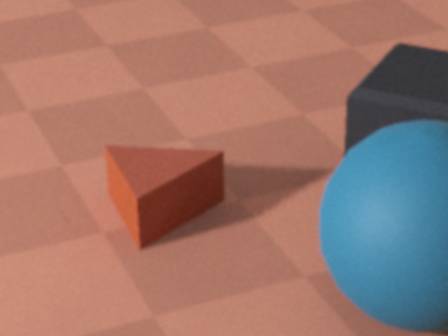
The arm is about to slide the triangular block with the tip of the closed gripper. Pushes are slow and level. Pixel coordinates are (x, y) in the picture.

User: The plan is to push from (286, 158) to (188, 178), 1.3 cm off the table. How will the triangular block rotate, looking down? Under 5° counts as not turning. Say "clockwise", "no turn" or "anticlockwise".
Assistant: no turn
